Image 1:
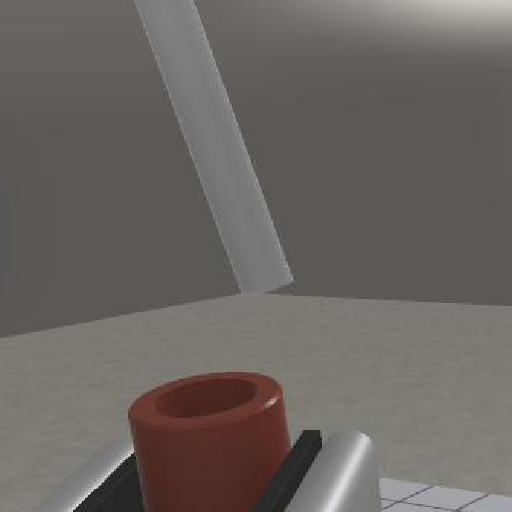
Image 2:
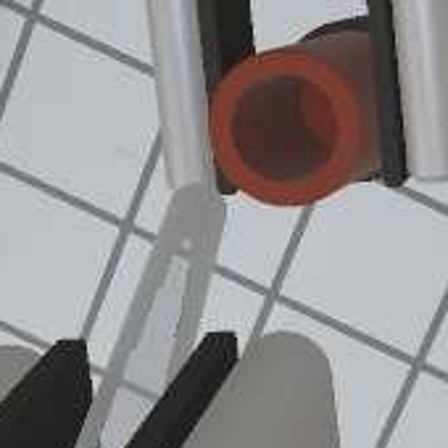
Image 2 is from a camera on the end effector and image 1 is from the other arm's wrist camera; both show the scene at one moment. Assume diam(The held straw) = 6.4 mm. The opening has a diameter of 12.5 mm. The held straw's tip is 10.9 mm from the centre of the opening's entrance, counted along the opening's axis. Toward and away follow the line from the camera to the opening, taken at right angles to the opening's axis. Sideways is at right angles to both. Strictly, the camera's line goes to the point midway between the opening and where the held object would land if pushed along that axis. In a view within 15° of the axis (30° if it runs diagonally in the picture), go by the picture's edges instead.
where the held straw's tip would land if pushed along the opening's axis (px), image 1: (279, 372)
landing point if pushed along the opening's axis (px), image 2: (228, 196)
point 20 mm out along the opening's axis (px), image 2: (231, 149)
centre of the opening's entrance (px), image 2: (284, 128)

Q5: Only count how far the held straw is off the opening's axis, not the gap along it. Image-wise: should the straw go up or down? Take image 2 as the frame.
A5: Up

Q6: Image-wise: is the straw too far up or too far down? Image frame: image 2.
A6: Too far down
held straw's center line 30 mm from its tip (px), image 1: (181, 49)

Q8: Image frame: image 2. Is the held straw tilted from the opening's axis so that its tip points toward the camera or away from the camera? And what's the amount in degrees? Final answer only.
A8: away, 11°

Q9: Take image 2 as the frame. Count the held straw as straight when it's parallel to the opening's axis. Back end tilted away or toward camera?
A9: toward
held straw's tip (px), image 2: (197, 211)
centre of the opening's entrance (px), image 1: (205, 397)
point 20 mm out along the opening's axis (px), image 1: (179, 234)

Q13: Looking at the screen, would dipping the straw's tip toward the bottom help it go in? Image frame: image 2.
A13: Yes

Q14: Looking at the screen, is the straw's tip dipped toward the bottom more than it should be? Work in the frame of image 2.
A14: No
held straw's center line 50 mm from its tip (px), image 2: (155, 345)

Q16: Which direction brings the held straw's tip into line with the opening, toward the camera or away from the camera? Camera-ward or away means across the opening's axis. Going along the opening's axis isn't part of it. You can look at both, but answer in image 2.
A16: toward

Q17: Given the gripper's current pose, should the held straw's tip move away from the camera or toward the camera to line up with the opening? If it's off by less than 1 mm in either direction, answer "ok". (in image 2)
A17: toward
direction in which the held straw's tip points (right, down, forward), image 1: [0.30, 0.94, 0.19]
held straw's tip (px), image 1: (268, 288)
